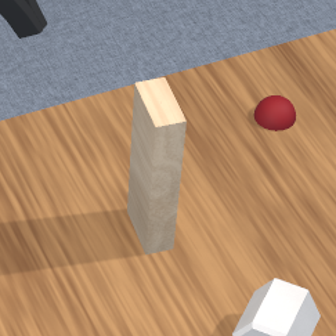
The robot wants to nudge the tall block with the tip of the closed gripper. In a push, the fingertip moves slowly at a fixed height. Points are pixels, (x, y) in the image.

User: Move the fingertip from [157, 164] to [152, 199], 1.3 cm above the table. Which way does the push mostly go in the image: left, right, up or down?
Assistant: down

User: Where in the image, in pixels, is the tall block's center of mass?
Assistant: [154, 169]

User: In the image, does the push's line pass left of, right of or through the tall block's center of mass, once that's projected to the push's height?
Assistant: Through it

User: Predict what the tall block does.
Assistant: It slides along with almost no turn.
